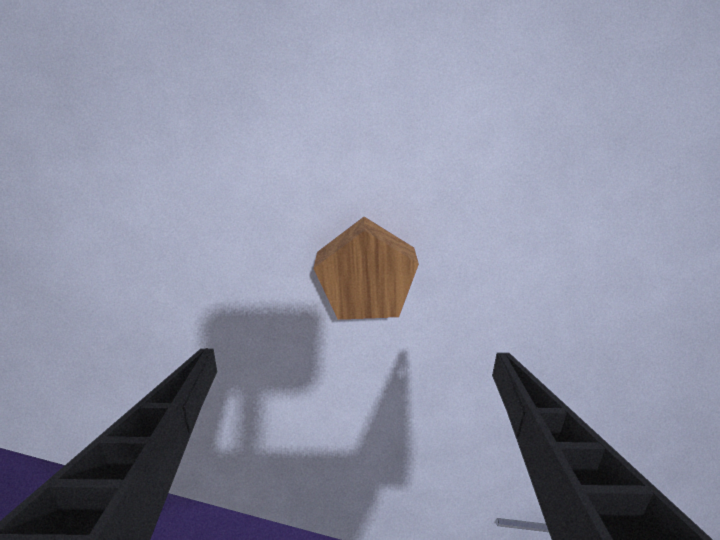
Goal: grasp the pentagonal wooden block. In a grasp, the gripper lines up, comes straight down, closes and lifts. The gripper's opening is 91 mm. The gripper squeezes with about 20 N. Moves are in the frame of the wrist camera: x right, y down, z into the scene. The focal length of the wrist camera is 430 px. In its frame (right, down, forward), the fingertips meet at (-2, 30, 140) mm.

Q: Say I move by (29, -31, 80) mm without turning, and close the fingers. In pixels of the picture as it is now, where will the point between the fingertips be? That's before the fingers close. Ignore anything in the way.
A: (413, 268)

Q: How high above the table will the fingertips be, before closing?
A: 7 mm

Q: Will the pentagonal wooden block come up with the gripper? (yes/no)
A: no
